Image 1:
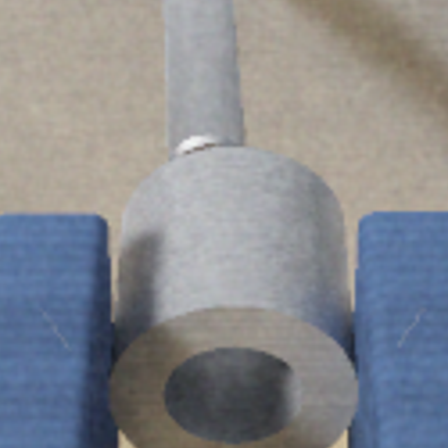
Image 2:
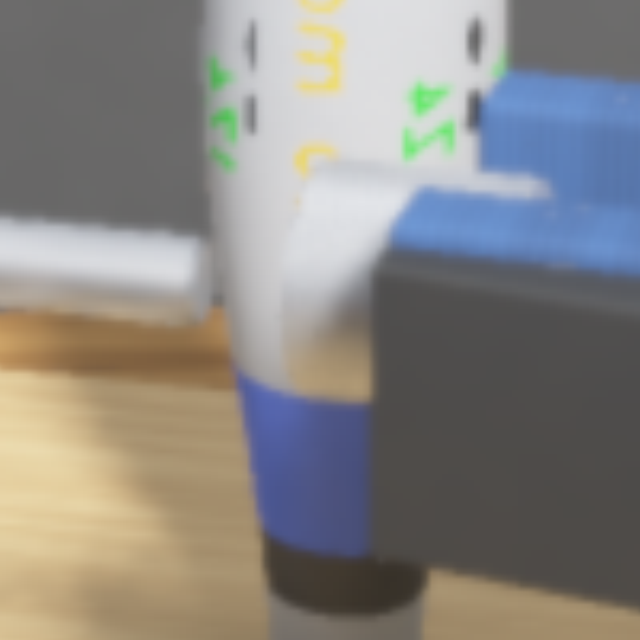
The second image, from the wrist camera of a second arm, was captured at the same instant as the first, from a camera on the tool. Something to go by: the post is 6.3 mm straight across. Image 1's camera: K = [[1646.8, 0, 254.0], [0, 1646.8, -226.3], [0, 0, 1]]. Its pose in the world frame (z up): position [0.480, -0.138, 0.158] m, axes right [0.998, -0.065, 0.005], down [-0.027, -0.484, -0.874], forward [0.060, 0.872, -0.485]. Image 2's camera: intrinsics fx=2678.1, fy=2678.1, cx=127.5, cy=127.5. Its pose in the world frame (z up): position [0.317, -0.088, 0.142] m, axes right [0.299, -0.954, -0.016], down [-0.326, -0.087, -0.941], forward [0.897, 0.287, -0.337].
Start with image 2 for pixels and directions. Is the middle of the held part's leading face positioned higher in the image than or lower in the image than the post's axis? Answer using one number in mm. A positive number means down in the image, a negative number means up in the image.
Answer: -1.5
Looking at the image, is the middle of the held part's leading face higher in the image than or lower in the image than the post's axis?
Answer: Higher
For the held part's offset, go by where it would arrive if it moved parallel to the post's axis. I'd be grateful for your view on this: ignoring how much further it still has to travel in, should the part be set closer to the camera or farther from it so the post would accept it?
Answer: closer
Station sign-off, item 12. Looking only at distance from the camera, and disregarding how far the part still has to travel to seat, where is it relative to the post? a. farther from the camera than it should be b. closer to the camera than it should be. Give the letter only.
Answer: a
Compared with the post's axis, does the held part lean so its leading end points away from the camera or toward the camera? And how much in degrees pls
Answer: 3° away
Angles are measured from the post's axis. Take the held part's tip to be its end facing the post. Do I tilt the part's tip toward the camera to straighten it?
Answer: Yes.
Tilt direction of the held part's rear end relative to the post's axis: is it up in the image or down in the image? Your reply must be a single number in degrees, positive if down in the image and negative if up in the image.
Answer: 1
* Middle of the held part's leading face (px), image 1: (233,229)
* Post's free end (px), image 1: (208,169)
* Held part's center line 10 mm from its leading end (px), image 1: (233,334)
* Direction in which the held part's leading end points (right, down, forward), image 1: [-0.01, -0.48, 0.88]
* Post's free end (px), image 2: (204,283)
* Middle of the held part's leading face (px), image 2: (314,273)
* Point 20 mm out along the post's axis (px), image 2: (489,314)
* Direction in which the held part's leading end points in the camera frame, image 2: [-0.94, -0.10, 0.33]
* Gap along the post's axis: 7.5 mm
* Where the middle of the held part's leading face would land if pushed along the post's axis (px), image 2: (210,262)
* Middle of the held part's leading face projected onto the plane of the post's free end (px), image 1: (228,159)
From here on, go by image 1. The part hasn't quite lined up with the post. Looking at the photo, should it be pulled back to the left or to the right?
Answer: It should be pulled back to the left.
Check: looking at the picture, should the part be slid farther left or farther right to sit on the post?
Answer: Farther left
